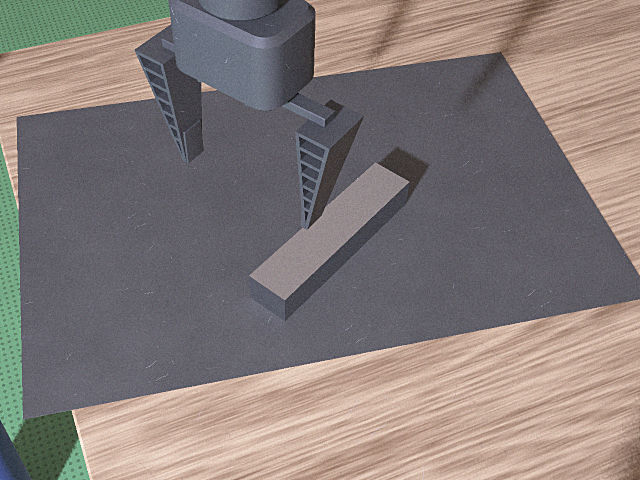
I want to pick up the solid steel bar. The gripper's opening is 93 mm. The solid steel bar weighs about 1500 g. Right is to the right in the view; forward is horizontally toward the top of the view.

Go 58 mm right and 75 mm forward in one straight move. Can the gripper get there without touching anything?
Yes
